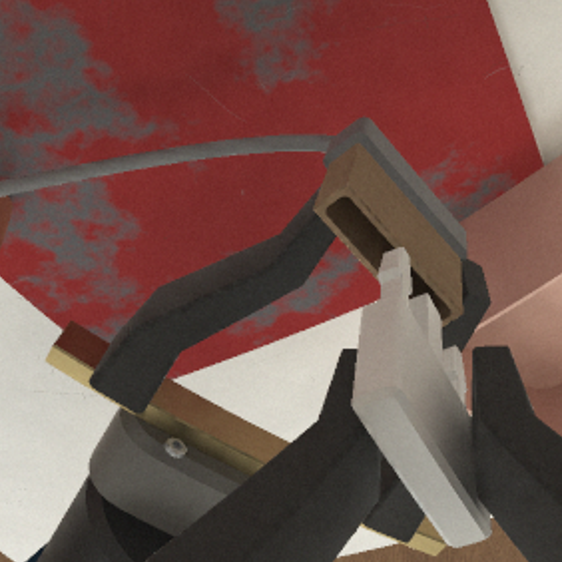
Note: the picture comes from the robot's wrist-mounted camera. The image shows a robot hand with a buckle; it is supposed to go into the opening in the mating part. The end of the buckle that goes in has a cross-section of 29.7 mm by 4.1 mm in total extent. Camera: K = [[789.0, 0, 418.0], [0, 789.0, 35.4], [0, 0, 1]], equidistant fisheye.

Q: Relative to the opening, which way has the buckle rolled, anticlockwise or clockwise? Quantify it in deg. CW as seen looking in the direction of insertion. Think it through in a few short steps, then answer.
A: Across its leading end, its midline runs from (413, 311) to (434, 303)
Matched to the opening, that would run from (414, 313) to (432, 301)
So it's rolled about 14° clockwise
Answer: Clockwise, 14°
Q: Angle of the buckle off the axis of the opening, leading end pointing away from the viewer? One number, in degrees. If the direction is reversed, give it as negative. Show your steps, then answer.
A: If it were straight, the buckle would be seen about 32° from end-on
It's seen about 33° from end-on
Its tail end leans 33 - 32 = 1° away from the viewer, so its leading end points toward the viewer
Answer: -1
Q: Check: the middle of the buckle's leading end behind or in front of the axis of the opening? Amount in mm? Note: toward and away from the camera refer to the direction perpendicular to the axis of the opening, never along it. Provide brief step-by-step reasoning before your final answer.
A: Leading end at (423, 307), opening at (389, 264)
Gap along the axis ≈ 2.3 mm
Pushed straight in, it lands at (424, 301)
Its miss has a component of 34.3 px away from the viewer
Scale that way ≈ 4.66 px/mm
Offset = 34.3 / 4.66 = 7.4 mm
Answer: Behind, 7.4 mm
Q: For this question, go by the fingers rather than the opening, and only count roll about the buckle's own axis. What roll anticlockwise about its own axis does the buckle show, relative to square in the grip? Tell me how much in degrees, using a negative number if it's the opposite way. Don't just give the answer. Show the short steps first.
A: Across its leading end, its midline runs from (413, 311) to (434, 303)
Square in the fingers, that would run from (412, 307) to (435, 307)
So it's rolled about 23° anticlockwise
Answer: 23
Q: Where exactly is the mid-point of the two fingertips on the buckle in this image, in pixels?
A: (426, 391)
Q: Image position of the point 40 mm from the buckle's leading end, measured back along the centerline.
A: (426, 459)
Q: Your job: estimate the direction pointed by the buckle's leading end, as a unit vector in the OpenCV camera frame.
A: [0.00, -0.23, 0.97]
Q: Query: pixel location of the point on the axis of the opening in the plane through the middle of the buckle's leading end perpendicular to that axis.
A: (389, 270)
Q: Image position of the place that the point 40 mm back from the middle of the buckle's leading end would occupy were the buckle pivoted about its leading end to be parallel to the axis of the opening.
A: (417, 454)
